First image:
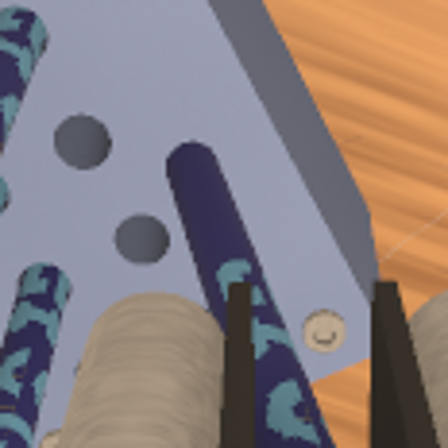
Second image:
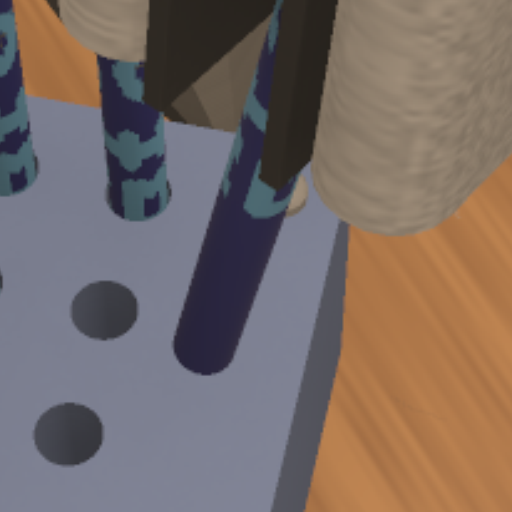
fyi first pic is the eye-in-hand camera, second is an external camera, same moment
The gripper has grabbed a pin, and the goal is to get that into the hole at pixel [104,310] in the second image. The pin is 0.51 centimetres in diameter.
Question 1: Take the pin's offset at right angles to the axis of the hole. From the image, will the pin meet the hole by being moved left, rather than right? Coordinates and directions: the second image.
Yes
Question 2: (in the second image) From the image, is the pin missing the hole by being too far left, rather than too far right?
No
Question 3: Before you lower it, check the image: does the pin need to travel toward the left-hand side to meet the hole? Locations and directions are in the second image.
Yes
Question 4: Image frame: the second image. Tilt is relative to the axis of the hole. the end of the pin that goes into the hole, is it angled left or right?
left
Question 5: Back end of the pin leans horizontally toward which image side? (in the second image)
Right
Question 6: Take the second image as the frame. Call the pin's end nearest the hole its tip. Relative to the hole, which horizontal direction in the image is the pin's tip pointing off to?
Left
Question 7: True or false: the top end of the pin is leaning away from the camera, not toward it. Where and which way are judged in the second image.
False
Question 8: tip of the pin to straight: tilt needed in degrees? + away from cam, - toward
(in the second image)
-5°
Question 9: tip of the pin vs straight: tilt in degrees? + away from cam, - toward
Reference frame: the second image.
+5°
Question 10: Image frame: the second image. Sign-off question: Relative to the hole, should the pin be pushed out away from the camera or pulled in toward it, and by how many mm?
Out away from the camera, 7.7 mm
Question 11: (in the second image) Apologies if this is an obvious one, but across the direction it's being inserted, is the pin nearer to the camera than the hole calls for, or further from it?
nearer
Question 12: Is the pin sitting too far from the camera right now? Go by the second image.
No
